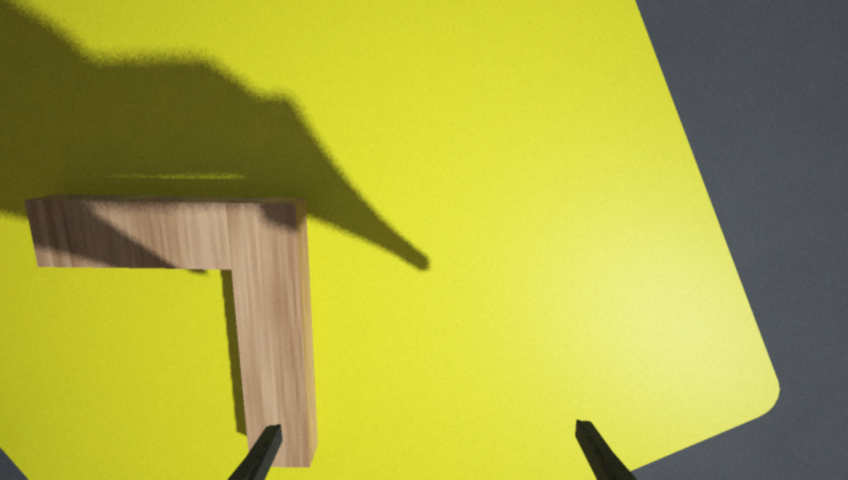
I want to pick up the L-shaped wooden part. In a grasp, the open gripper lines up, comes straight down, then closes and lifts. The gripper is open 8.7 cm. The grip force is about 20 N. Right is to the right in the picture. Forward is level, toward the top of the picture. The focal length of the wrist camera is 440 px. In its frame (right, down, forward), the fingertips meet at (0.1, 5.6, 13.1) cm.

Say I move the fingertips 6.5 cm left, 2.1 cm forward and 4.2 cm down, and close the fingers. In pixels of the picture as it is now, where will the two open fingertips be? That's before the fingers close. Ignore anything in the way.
(141, 311) and (370, 307)

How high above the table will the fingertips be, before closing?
2.3 cm

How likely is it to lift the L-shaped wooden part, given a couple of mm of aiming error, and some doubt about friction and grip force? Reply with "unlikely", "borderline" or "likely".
unlikely
